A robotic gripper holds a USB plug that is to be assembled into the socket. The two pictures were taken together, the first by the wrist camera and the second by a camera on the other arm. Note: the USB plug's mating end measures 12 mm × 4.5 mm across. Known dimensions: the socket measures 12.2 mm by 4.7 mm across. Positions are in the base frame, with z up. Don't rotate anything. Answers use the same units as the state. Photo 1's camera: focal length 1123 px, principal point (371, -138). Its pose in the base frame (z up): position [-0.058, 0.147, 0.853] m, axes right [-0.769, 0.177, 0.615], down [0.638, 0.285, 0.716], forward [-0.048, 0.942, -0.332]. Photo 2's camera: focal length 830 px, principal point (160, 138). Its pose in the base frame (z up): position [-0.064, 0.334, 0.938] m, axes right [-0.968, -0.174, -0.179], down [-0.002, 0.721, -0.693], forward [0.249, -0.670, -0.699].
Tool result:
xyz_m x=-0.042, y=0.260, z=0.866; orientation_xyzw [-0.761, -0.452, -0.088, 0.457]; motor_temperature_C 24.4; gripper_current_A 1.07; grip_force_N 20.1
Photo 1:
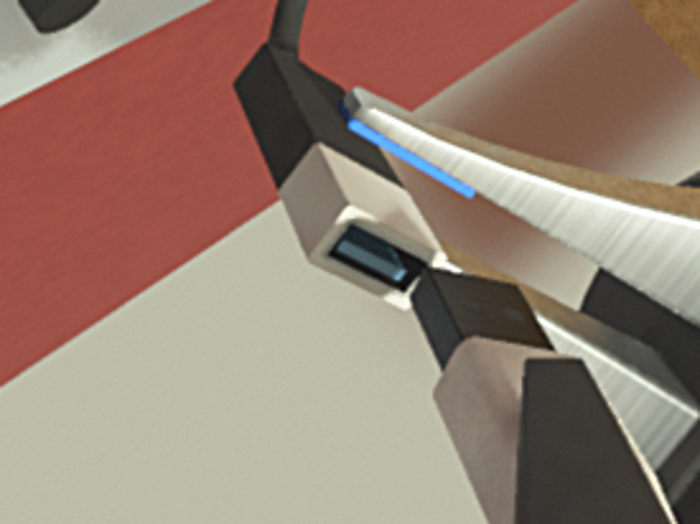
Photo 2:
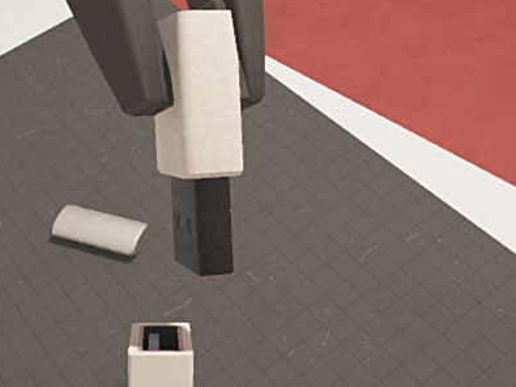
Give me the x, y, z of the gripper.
x=-0.042, y=0.260, z=0.866

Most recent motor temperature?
24.4 C
